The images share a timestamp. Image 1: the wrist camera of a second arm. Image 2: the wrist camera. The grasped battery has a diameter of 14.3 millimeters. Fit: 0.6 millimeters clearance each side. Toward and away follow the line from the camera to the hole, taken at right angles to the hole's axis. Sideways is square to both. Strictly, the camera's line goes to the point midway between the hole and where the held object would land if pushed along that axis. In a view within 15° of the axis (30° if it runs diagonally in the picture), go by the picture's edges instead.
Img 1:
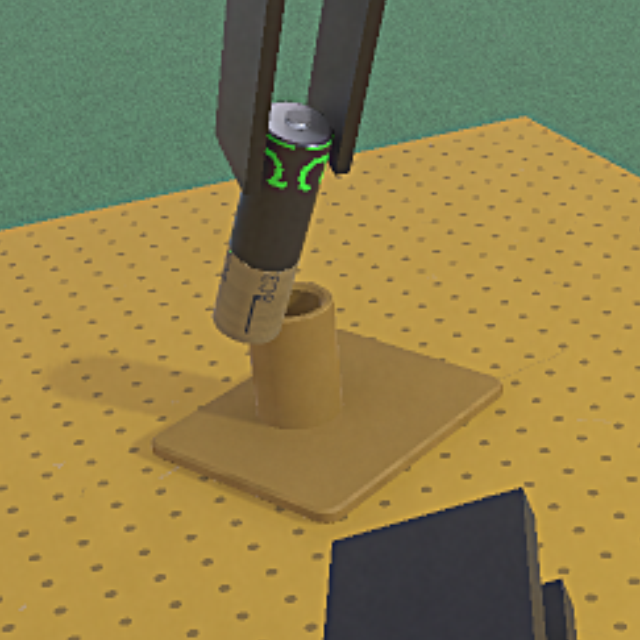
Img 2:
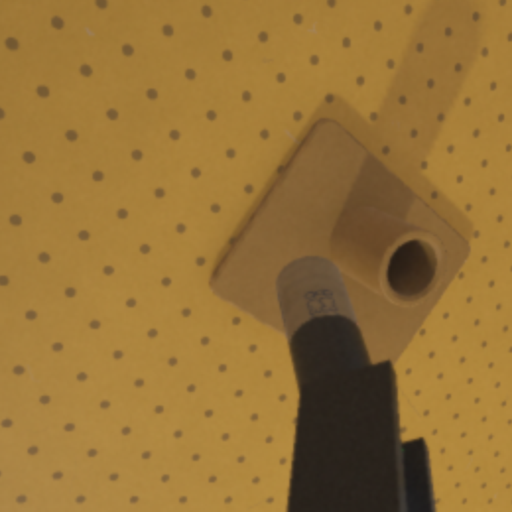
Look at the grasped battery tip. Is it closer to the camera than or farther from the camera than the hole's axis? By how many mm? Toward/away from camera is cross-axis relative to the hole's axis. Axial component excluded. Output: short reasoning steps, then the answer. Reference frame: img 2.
Img 2: leading end at (308, 282), hole at (414, 269)
Img 1: leading end at (246, 321), hole at (288, 300)
Let g be the gap along the axis, d the offset away from img 2's camera, and s the offset downward in img 2
s ≈ 15.3 mm
In img 2 it looks -19.0 mm out along the axis: 0.61 g + 0.79 d - 0.06 s = -19.0
In img 1 it looks -3.5 mm out along the axis: 0.9 g + 0.34 d - 0.27 s = -3.5
Solving: g = 13.2 mm, d = -33.1 mm
So: closer, 33.1 mm
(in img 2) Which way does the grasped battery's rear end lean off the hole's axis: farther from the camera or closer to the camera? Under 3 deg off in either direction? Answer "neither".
neither
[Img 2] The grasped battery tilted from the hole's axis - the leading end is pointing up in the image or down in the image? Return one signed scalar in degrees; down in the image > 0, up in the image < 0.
-23
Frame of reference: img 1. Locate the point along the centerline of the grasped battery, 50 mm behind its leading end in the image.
(296, 122)
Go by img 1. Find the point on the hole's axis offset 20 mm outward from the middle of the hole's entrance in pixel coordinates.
(279, 221)
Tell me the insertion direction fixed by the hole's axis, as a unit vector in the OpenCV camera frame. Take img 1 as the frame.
[0.03, 0.87, 0.50]
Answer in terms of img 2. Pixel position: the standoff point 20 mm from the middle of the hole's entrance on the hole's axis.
(460, 292)
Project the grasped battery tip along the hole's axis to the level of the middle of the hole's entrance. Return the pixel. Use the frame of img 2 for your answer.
(285, 265)
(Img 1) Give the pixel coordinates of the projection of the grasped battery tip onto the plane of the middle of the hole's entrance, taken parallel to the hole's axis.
(253, 376)
